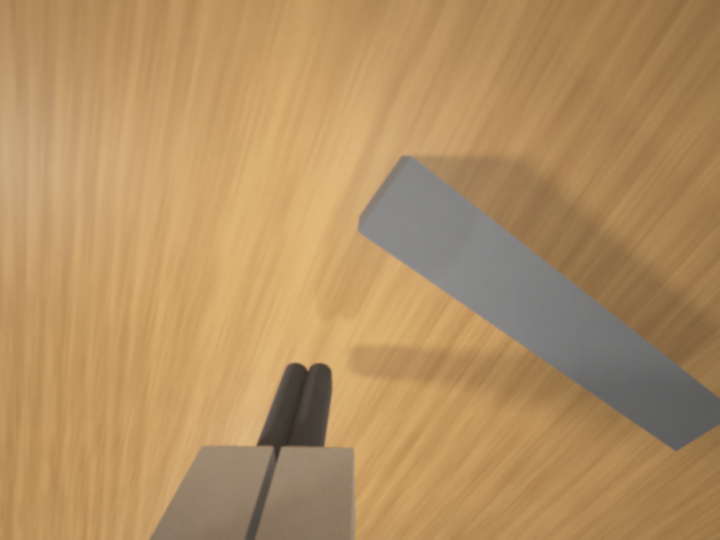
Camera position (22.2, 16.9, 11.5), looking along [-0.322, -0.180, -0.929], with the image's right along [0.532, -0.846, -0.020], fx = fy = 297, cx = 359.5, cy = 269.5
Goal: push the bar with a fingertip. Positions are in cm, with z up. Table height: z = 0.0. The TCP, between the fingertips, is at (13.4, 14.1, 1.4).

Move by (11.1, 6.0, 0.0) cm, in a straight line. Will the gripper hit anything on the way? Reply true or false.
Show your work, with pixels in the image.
Path of the gripper's tip: (309, 377) to (312, 7)
Height above the table: 1.4 cm to 1.4 cm
Nothing is in the way.
Answer: false
